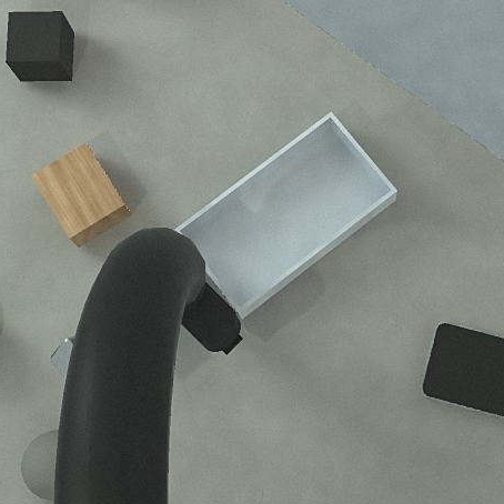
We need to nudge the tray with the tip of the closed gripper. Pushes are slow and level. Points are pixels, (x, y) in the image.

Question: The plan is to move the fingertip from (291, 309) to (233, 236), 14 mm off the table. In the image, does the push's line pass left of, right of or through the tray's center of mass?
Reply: Left of it

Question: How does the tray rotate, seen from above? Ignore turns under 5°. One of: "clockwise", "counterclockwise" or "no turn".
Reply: clockwise
